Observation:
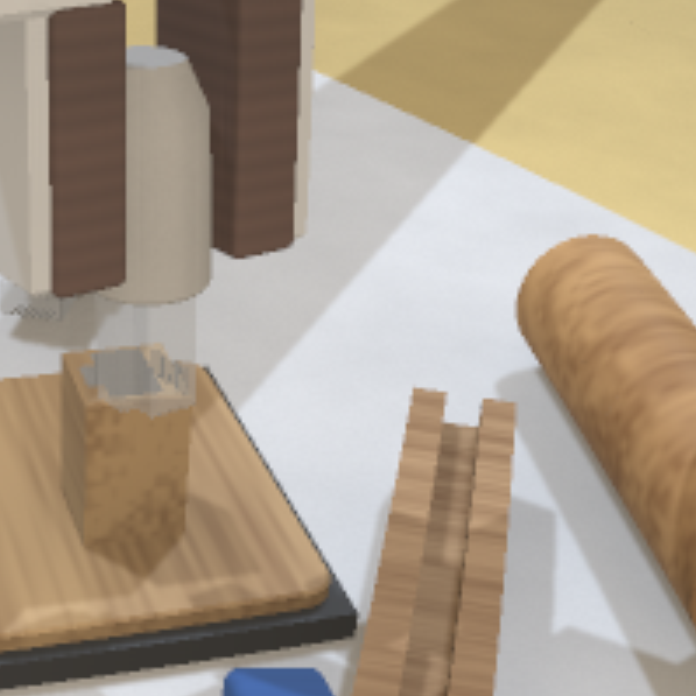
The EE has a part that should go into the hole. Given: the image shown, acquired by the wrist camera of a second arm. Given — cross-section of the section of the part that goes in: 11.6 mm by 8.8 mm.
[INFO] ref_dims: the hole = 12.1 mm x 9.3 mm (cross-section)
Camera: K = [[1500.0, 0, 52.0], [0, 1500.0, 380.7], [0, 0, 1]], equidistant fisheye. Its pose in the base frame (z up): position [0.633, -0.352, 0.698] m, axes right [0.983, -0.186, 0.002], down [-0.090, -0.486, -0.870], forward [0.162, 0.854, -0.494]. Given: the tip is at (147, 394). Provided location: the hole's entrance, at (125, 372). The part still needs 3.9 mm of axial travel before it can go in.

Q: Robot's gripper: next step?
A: Swing the part's upper end 3 deg to the right and 4 deg toward the viewer, pivoting on its tip. Turn it 18 deg clockwise, as seen from its upper end. Move the part 2.8 mm to the left and 12.4 mm away from the viewer. Then guide it straight in.

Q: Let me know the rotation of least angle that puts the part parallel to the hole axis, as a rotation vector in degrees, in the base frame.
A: [4, 2, 0]

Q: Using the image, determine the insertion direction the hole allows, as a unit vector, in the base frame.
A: [0.00, 0.00, -1.00]

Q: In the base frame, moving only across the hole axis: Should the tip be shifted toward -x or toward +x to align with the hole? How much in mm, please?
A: +x, 0.4 mm

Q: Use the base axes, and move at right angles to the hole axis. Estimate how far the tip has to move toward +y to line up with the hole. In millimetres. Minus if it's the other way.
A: 12.8

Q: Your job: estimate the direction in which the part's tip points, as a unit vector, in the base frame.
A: [0.03, -0.07, -1.00]

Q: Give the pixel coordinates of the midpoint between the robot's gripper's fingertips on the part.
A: (140, 249)

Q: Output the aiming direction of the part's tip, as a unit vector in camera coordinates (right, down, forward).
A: [0.04, 0.90, 0.43]

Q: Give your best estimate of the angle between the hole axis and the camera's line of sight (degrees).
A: 61 deg

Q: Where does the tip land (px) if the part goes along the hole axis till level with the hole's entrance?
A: (146, 421)

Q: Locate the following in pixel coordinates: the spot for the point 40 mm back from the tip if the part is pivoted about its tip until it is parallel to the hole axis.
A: (158, 83)
